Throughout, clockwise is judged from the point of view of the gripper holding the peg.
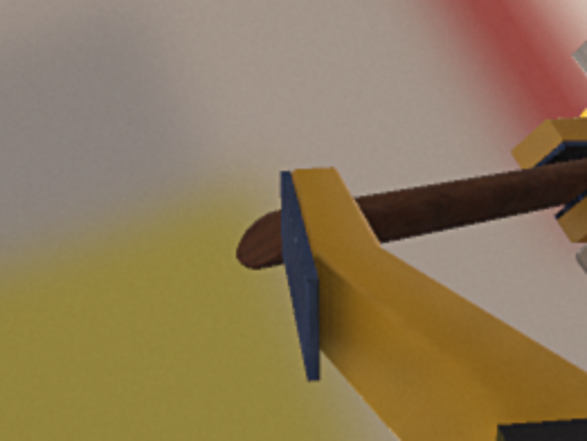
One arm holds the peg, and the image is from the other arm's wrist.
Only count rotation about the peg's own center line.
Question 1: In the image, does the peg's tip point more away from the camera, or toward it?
Toward
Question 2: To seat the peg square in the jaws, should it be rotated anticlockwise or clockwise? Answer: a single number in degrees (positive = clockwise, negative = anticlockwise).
15
